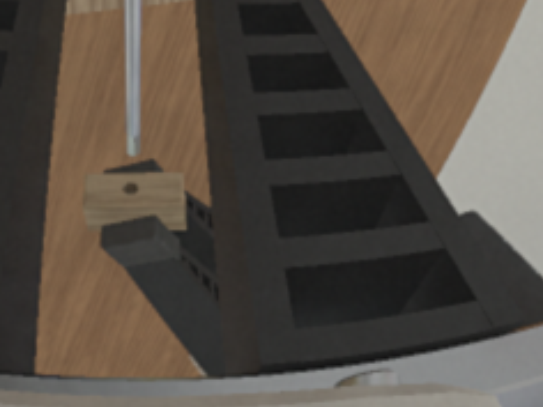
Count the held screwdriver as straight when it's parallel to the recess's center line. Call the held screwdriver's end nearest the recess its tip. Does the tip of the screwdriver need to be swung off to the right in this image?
Yes.
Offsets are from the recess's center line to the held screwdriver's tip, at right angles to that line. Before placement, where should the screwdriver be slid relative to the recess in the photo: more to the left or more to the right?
It should be slid more to the left.
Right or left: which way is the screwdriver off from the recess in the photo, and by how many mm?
Right, 2.1 mm
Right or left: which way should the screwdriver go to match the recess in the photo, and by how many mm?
Left, 2.1 mm
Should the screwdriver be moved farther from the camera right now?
No
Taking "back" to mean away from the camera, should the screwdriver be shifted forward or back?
forward
